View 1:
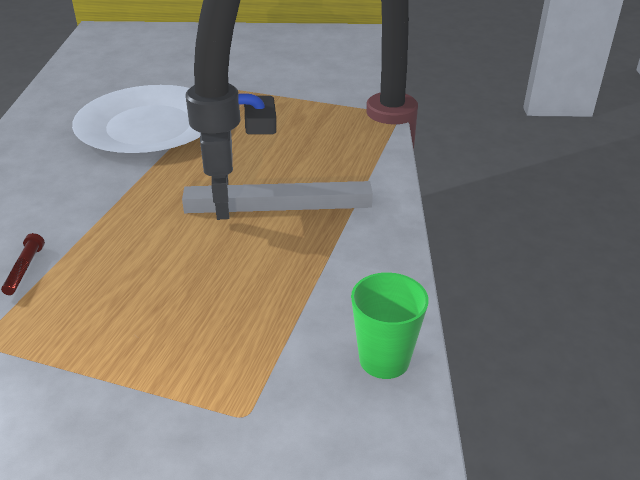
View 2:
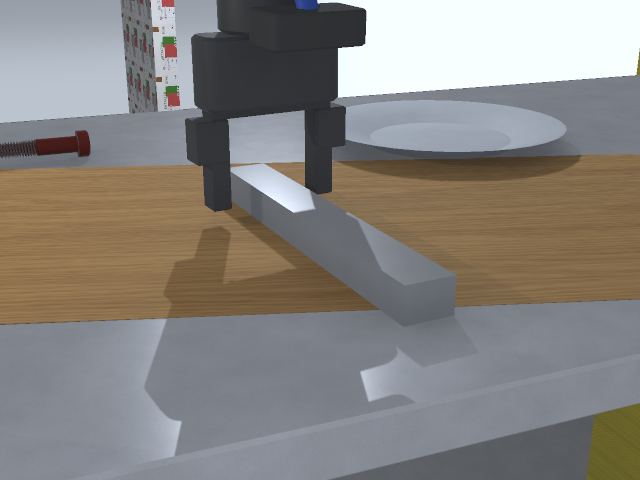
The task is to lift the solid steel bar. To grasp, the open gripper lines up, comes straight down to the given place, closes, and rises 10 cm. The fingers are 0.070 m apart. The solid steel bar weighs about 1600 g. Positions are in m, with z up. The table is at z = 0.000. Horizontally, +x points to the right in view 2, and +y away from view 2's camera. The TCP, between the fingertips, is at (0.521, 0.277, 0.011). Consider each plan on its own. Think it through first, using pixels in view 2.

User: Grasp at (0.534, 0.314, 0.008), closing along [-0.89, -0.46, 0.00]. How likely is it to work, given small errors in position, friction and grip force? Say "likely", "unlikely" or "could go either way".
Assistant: Open fingertips: (248, 195) and (328, 184)
Their height above the table: 0.008 m
Way in: a finger hits the solid steel bar at (241, 179).
Answer: unlikely

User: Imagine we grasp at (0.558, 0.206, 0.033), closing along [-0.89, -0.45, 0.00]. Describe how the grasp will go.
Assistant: Open fingertips: (270, 205) and (364, 191)
Their height above the table: 0.033 m
Way in: clear.
Between the pads: nothing. They close 0.009 m short of it.
Answer: The fingers miss it, and close on air.

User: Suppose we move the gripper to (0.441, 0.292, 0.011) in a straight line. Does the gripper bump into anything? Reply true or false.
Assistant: Path of the gripper's tip: (269, 199) to (166, 193)
Height above the table: 0.011 m to 0.011 m
After 0.021 m, a finger hits the solid steel bar at (279, 172).
Answer: true

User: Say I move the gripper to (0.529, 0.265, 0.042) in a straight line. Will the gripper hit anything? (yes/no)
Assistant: Path of the gripper's tip: (269, 199) to (278, 162)
Height above the table: 0.011 m to 0.042 m
Nothing is in the way.
Answer: no
